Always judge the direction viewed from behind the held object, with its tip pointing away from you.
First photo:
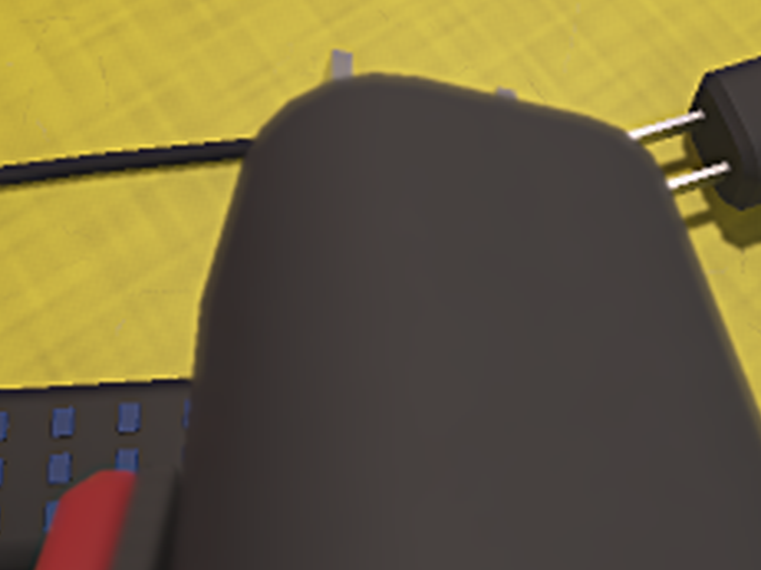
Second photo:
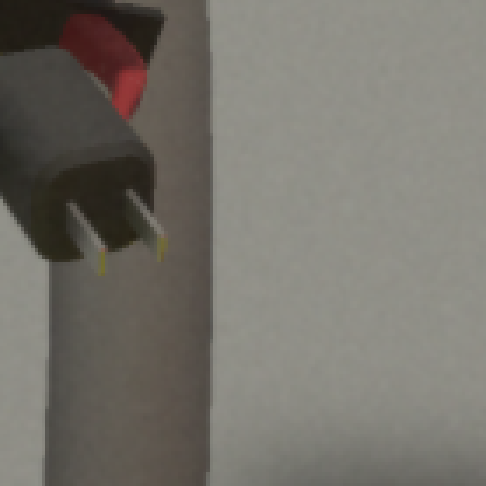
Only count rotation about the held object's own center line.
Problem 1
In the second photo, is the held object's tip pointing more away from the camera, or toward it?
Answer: toward
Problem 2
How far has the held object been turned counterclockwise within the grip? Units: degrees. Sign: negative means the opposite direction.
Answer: -18
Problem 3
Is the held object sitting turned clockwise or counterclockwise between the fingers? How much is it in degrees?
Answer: 18 deg clockwise
